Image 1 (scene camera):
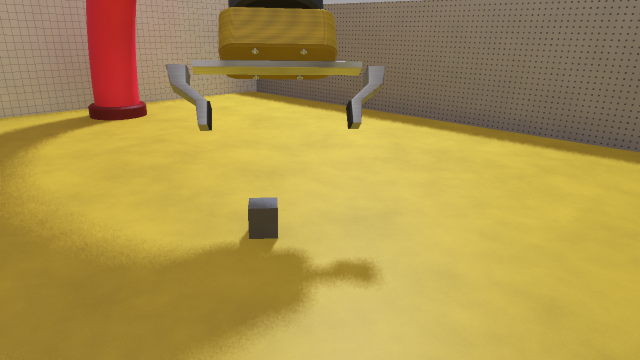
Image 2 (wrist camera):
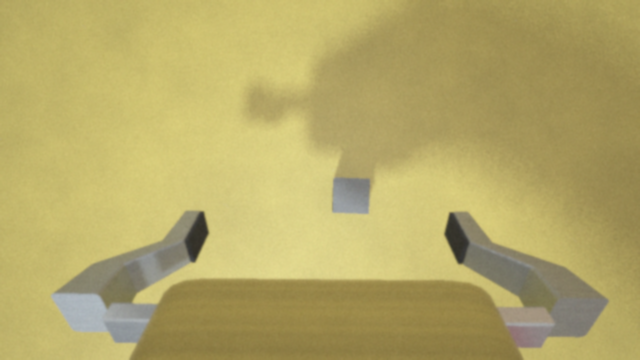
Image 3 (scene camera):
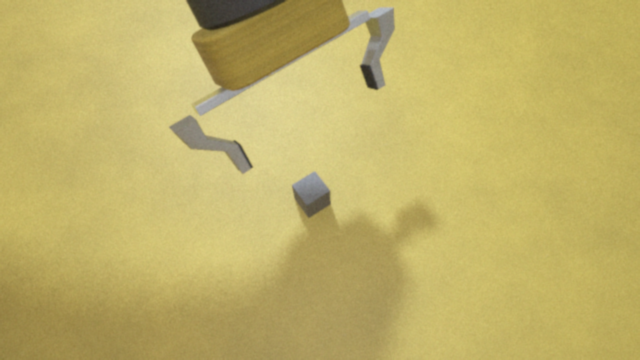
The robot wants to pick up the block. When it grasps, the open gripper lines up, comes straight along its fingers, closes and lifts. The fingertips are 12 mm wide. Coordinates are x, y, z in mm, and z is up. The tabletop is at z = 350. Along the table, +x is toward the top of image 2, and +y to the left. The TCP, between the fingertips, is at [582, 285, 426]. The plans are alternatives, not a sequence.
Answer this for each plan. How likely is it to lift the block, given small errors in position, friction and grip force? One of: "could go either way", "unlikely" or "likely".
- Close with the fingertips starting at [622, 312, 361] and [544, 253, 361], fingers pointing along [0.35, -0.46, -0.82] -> unlikely
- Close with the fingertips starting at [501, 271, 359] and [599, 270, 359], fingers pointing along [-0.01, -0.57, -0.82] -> unlikely
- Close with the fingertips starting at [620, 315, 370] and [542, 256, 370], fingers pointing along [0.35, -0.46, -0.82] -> unlikely
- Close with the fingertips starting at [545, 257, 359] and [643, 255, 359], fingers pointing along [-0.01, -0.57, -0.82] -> likely
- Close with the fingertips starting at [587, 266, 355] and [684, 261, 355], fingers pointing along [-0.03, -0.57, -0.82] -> unlikely
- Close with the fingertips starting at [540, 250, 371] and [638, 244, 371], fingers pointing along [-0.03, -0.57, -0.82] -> unlikely
